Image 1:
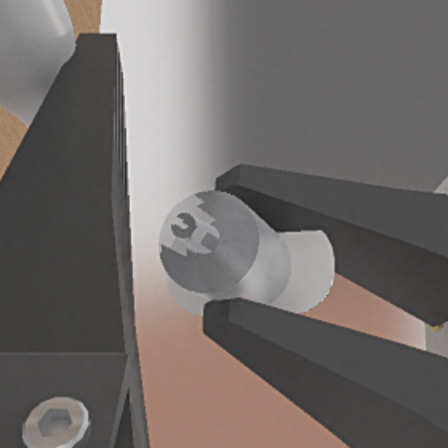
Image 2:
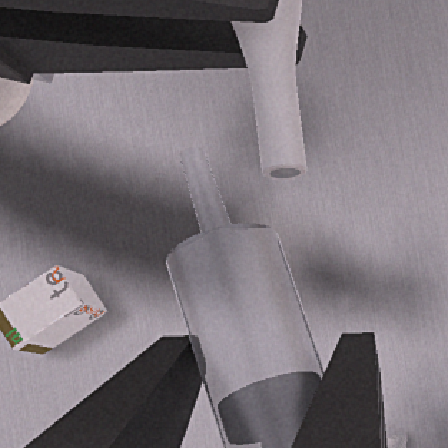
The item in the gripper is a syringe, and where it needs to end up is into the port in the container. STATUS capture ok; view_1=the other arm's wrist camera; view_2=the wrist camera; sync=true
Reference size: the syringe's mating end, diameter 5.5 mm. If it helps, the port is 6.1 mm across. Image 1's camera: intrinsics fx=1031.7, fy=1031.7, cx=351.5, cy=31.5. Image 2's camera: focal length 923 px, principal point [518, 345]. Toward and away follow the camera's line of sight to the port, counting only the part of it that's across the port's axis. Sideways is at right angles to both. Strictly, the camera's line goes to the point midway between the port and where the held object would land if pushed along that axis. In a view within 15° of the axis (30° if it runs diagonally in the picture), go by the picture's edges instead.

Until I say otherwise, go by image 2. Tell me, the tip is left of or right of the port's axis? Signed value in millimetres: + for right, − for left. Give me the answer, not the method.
-17
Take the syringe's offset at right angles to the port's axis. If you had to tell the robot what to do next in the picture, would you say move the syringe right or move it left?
I'd say move it right.
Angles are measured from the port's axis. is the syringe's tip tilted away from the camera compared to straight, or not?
yes
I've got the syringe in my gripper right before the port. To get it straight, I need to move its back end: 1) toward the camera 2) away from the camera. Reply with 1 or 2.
2
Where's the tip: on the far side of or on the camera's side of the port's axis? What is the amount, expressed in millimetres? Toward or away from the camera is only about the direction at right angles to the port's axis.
Camera's side, 15 mm
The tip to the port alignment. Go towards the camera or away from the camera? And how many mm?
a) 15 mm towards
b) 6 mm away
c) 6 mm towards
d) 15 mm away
d
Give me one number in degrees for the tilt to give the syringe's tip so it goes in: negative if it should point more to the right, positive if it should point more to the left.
-11°
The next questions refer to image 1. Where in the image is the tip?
[183, 225]
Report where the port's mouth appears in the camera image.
[79, 163]
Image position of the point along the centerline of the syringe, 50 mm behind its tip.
[238, 260]
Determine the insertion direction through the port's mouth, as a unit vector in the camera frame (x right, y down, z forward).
[0.00, -0.53, -0.85]
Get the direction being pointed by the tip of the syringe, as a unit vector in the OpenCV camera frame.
[-0.09, -0.33, -0.94]
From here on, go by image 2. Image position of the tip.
[191, 153]
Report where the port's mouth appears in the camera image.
[285, 173]
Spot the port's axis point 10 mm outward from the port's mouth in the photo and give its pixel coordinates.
[290, 220]
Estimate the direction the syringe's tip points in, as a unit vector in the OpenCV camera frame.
[-0.36, -0.91, 0.22]
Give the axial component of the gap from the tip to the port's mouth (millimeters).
1 mm
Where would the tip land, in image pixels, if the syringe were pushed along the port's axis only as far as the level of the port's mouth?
[191, 150]
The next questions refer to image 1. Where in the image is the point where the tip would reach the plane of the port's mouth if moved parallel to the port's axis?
[182, 224]
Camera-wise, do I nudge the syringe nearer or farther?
farther
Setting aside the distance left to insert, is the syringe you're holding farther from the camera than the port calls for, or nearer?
Nearer
